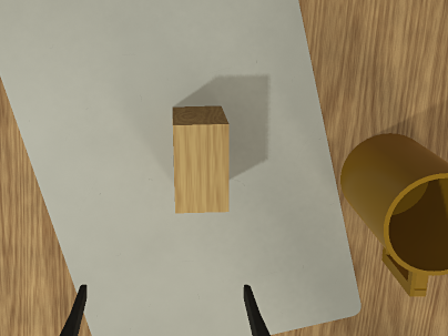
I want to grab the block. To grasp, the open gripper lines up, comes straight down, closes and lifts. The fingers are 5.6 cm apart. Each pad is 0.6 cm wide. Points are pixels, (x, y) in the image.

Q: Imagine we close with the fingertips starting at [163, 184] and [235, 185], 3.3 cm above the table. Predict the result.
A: It's held firmly, and lifts cleanly.
